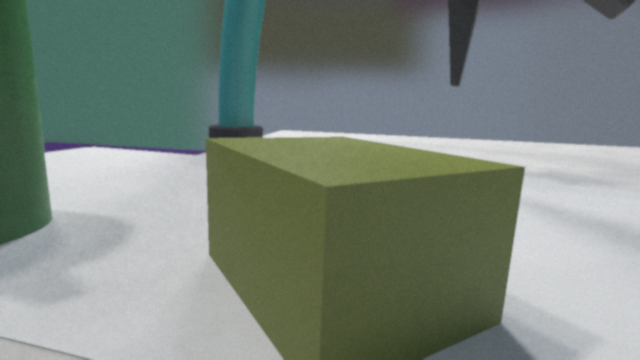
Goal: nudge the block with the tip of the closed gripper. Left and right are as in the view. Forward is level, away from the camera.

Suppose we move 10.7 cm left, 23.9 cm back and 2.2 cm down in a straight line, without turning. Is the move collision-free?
Yes
